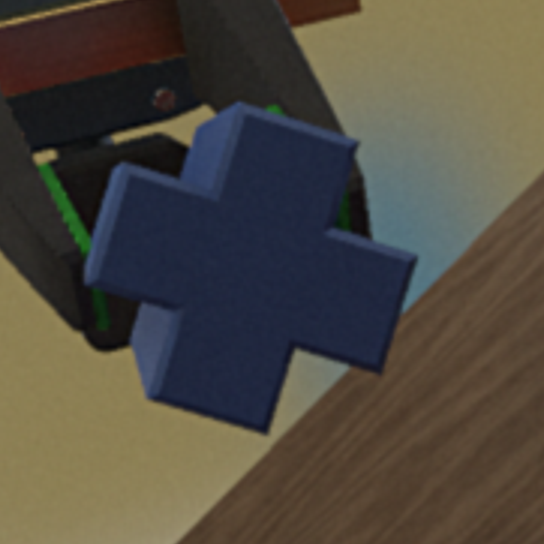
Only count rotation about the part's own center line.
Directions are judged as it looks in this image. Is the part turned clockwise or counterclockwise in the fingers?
Clockwise

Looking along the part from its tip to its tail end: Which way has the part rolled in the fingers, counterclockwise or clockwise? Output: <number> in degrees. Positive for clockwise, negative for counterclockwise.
31.6

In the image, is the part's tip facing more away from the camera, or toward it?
Toward

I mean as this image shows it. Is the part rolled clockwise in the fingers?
Yes
